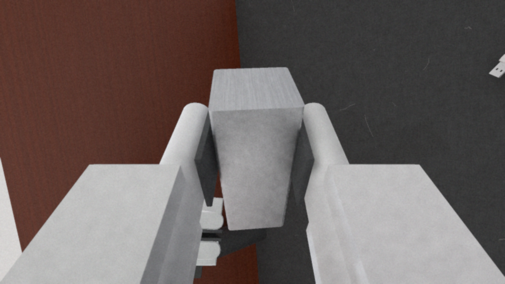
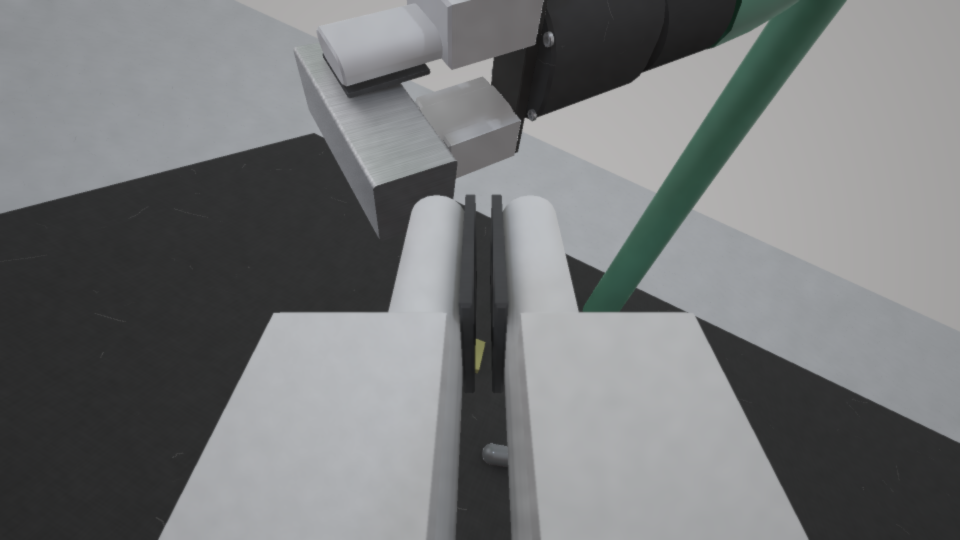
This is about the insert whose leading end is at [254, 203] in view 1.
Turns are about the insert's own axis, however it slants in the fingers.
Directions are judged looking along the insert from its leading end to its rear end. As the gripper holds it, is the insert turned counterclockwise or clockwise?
Clockwise

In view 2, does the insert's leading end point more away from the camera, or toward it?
Toward

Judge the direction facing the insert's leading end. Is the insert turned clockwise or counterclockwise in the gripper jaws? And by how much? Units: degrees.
4° clockwise

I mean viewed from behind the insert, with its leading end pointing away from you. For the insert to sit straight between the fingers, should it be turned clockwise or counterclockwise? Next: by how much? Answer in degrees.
4° clockwise
